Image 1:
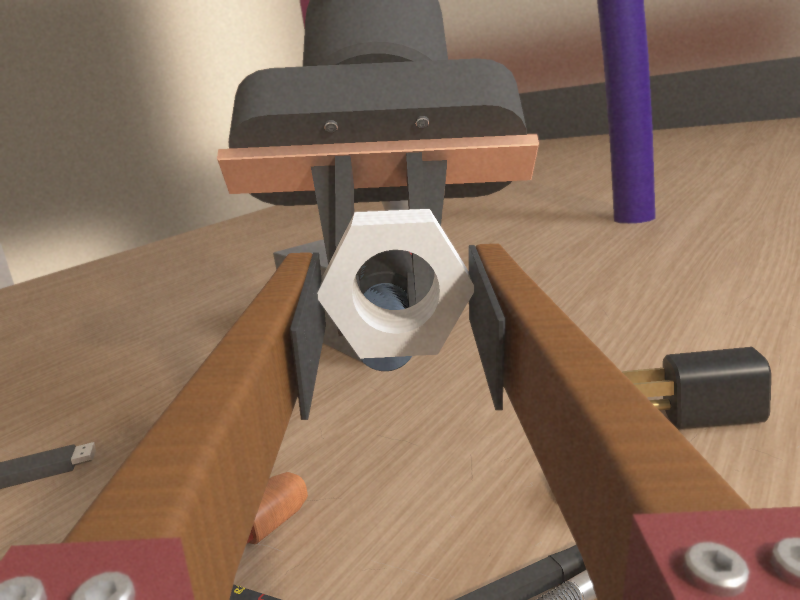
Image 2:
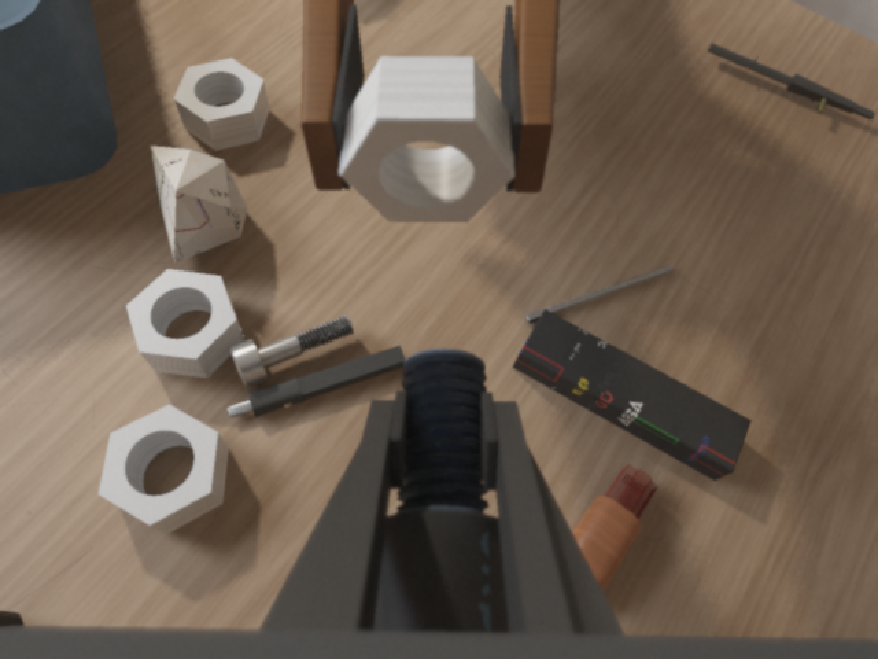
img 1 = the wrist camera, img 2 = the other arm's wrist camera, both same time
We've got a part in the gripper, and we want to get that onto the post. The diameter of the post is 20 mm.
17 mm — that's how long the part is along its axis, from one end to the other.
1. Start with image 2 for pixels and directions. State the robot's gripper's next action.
Shift the part 4.7 mm to the right and 31.1 mm further from the camera. Then push it straight on.
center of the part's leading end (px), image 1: (395, 272)
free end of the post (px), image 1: (385, 344)
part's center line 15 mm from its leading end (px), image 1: (395, 289)
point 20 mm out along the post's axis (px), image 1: (385, 370)
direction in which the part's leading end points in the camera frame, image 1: [-0.02, -0.31, 0.95]
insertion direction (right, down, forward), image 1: [-0.02, -0.31, 0.95]
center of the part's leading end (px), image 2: (426, 176)
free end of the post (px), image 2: (444, 365)
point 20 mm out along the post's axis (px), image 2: (445, 291)
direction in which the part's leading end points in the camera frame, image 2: [-0.01, 0.89, -0.46]
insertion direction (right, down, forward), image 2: [-0.01, 0.89, -0.46]
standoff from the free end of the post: 29.4 mm
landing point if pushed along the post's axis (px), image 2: (423, 297)
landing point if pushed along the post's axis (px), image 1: (393, 246)
